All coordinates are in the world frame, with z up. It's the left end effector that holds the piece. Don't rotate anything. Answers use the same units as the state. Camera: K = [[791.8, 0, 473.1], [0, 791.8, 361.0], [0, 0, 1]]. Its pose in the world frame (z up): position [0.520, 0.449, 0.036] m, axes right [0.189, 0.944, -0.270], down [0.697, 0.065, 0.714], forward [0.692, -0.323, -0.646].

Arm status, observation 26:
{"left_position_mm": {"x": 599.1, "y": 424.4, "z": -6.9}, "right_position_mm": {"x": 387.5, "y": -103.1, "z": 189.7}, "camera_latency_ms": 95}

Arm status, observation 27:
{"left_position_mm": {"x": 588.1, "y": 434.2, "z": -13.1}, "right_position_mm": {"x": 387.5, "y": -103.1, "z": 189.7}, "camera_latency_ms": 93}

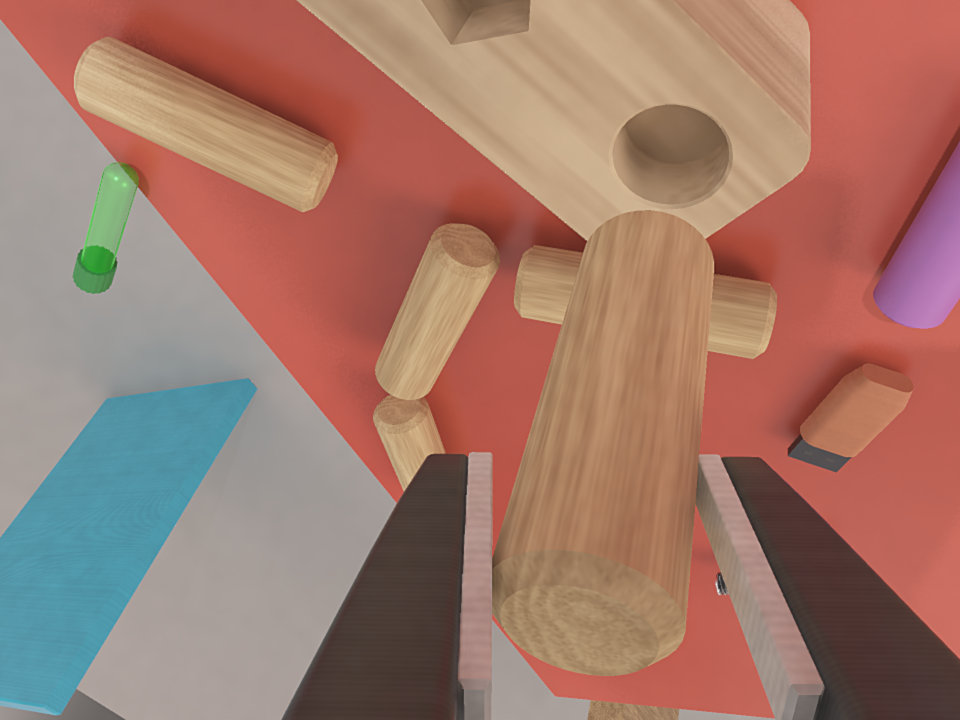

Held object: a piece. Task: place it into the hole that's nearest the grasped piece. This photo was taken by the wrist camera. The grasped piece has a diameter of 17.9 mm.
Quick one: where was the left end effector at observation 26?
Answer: {"x": 599.1, "y": 424.4, "z": -6.9}
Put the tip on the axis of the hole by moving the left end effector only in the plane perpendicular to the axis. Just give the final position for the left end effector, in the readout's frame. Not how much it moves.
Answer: {"x": 587.1, "y": 434.5, "z": -13.1}
